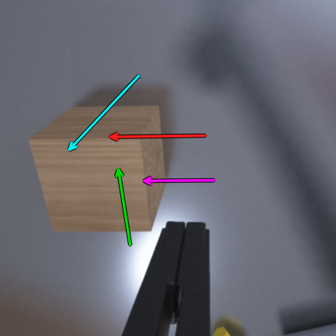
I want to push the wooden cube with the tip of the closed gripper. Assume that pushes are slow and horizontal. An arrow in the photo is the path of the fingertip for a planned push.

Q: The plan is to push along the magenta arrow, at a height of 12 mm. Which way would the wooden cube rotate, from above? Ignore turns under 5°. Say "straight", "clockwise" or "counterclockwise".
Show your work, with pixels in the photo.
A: The push goes from [213, 180] to [144, 180].
In the photo, it goes mostly left.
The center of mass is at [108, 165]. Projected to the push's height, it's at [115, 155].
The push's line passes below the center of mass.
Pushing left, below the center of mass, turns it clockwise.
Answer: clockwise
